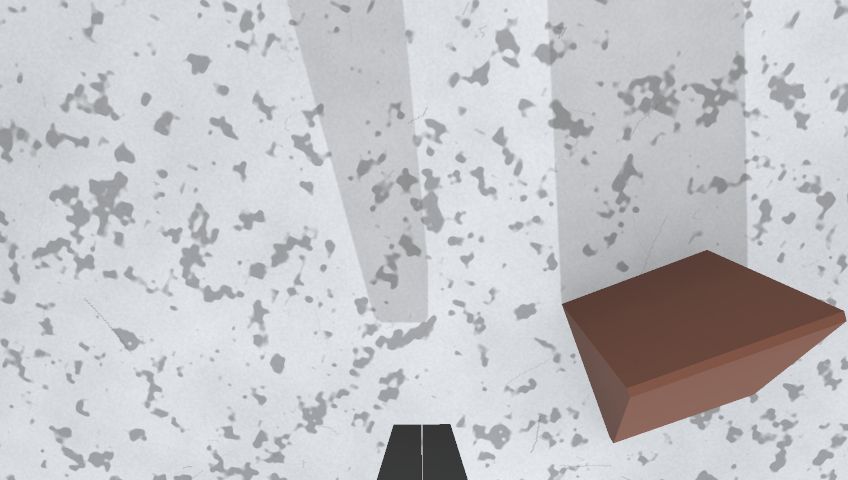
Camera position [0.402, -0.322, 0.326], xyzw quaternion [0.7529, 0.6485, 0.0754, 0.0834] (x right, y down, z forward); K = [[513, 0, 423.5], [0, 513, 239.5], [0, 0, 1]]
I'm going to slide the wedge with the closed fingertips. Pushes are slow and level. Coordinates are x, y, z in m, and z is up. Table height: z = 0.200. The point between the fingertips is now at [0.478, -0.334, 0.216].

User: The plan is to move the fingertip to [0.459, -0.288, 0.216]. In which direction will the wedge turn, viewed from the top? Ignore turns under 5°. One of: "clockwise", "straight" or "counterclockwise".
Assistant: clockwise

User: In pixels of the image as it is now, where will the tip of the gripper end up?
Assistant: [606, 348]

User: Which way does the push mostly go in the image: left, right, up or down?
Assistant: right

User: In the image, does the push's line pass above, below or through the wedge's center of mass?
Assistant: Above it

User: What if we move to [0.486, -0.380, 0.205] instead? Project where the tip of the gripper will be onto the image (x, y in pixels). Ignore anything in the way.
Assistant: [256, 472]

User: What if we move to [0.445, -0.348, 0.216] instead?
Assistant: [339, 330]
